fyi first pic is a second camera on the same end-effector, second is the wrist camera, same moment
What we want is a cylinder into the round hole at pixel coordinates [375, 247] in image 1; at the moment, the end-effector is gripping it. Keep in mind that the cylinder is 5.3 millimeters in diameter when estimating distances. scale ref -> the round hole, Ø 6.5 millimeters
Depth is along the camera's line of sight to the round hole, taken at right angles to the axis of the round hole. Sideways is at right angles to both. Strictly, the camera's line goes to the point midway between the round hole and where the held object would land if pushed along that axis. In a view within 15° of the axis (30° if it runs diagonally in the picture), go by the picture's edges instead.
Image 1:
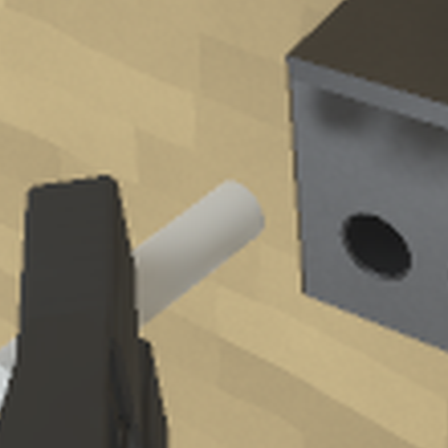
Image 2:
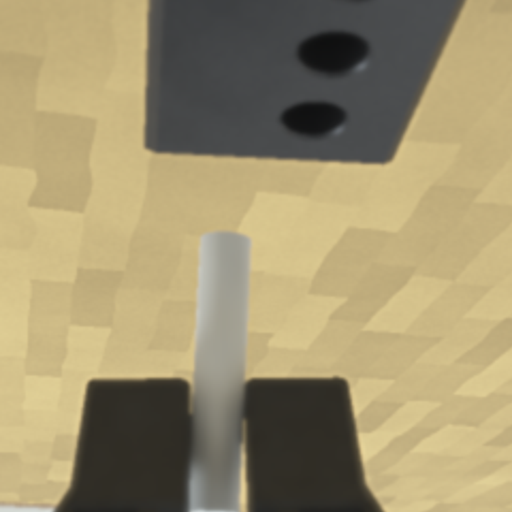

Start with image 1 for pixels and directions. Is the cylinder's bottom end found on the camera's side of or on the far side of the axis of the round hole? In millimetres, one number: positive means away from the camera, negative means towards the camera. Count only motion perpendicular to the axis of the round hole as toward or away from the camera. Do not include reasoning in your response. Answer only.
-2
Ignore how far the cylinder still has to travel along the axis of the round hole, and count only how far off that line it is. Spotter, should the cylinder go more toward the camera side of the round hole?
No
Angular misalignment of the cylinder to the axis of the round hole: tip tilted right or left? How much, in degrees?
right, 7°
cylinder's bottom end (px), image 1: (240, 209)
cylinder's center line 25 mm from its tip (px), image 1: (35, 366)
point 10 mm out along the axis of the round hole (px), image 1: (319, 313)
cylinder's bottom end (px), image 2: (225, 240)
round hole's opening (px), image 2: (313, 121)
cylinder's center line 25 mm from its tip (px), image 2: (214, 478)
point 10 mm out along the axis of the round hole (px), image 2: (314, 211)
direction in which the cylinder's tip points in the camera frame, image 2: [0.05, -0.99, 0.15]
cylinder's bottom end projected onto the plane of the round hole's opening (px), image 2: (226, 155)
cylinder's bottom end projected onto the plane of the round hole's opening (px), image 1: (299, 149)
